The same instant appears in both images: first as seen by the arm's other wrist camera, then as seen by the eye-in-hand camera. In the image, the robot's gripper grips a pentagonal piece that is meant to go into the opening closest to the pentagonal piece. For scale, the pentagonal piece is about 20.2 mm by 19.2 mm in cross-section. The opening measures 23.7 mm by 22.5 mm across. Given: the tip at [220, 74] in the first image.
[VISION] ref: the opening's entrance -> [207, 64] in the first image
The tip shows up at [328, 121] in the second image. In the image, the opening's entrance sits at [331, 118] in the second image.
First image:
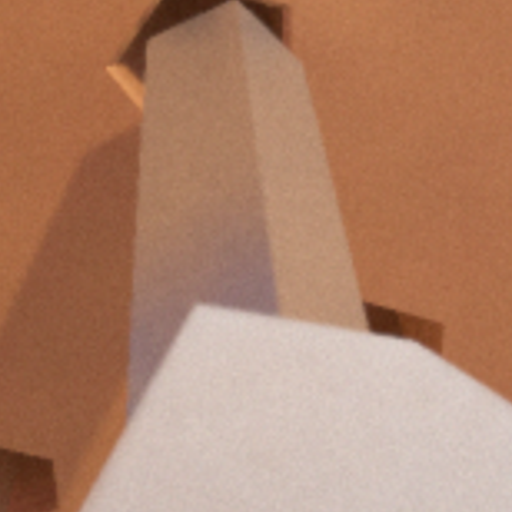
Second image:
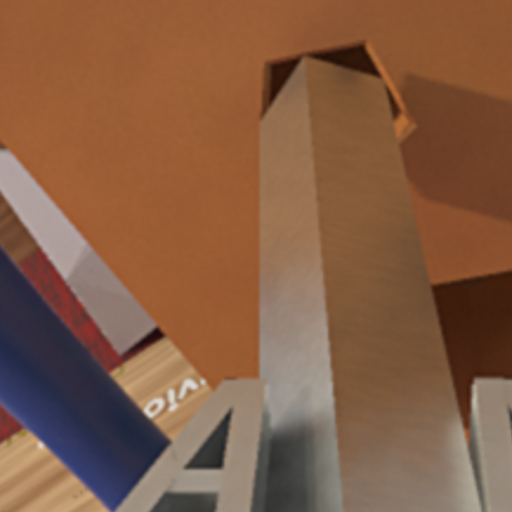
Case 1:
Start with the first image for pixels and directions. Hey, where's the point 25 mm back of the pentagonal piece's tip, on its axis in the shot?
[227, 154]
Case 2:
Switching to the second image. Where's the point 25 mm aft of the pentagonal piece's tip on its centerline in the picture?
[336, 194]
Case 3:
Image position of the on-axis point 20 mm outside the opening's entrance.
[331, 179]
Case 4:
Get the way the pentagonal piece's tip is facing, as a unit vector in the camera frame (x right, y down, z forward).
[-0.08, -0.64, 0.77]
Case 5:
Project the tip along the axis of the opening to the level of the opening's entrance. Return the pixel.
[328, 107]
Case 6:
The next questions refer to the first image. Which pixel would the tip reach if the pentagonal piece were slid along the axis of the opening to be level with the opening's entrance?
[221, 63]
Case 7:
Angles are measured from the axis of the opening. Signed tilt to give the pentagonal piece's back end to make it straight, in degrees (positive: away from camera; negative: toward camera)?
-3°
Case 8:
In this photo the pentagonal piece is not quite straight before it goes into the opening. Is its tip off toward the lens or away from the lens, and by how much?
Toward the lens, 3°
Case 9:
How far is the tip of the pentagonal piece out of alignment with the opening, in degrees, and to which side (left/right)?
2 degrees, left
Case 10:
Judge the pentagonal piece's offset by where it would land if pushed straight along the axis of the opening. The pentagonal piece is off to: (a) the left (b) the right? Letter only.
b
